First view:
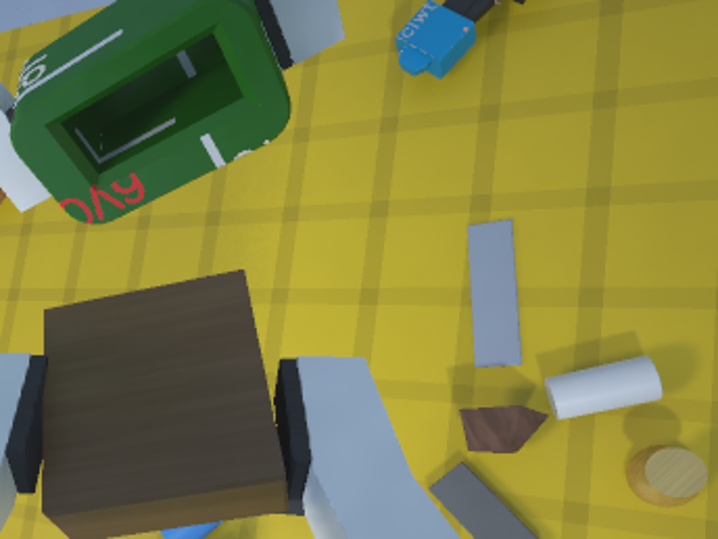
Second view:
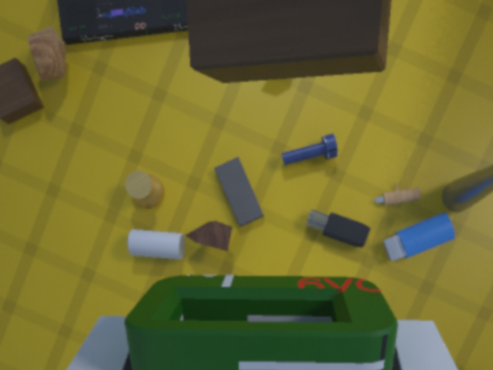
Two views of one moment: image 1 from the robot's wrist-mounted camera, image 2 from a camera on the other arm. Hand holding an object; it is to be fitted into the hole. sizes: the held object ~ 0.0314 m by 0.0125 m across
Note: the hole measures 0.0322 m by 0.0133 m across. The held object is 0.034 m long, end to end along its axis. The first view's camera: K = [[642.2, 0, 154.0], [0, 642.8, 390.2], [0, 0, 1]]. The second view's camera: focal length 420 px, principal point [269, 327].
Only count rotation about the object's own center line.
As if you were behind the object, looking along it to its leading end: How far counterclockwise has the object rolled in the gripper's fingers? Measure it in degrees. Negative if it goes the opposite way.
9.6
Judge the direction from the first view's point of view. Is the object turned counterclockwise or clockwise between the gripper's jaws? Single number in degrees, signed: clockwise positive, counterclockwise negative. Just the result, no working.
-9.6
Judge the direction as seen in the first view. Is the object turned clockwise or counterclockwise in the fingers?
counterclockwise
